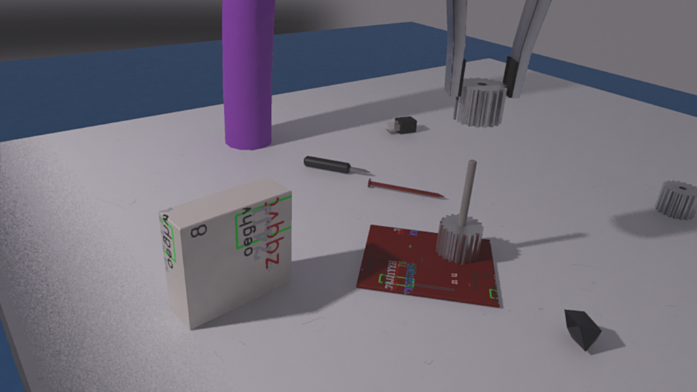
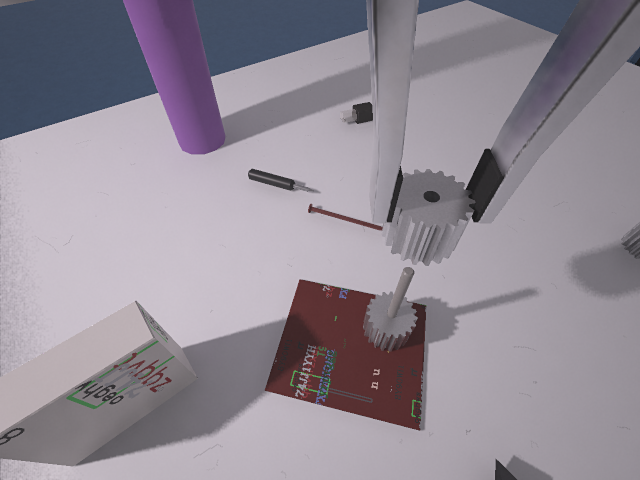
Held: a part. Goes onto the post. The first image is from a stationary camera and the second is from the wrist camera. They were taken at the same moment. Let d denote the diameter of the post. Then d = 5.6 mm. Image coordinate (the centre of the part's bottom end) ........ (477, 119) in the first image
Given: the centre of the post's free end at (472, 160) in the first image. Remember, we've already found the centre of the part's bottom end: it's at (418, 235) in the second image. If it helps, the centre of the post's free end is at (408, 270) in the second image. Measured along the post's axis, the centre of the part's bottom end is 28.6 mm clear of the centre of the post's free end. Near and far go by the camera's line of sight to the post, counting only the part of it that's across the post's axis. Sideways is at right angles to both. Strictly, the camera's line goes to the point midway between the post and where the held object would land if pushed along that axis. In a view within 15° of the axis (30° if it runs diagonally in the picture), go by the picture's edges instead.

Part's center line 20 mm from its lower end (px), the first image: (481, 88)
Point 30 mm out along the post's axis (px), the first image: (480, 117)
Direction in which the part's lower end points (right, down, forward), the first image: [-0.04, 0.89, 0.45]
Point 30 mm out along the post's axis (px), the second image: (424, 232)
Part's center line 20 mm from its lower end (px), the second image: (430, 201)
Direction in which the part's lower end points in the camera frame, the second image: [0.02, 0.61, 0.79]
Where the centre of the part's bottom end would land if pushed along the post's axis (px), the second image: (404, 272)
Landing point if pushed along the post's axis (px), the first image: (469, 161)

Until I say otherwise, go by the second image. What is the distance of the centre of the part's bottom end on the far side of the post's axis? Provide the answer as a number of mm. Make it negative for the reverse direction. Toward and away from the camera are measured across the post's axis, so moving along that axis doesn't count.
-2

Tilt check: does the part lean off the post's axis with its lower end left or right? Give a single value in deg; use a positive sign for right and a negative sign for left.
1
